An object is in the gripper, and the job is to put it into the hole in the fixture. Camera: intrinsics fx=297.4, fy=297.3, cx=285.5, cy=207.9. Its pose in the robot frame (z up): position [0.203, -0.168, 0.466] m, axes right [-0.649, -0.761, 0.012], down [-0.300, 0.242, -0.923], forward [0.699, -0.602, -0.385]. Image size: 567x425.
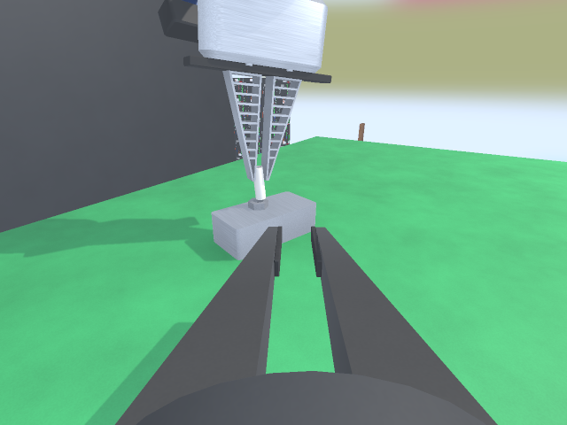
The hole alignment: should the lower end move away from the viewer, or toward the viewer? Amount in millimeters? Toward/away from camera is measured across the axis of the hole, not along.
Can't tell exactly from this view: probably between 11 mm toward and 0 mm. A closer look or another angle would help.
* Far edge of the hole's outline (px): (258, 198)
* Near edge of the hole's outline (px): (258, 202)
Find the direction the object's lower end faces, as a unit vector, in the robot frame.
[-0.03, -0.09, -1.00]
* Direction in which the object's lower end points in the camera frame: [0.07, 0.91, 0.42]
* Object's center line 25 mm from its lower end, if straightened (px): (260, 171)
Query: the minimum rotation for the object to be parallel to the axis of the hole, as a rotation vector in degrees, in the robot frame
[5, -1, 0]
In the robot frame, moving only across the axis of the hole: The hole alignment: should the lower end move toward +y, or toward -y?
+y
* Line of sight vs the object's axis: 68°
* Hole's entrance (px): (258, 200)
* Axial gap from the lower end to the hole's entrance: 1 mm
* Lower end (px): (260, 198)
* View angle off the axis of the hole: 69°
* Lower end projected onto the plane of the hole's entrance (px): (260, 199)
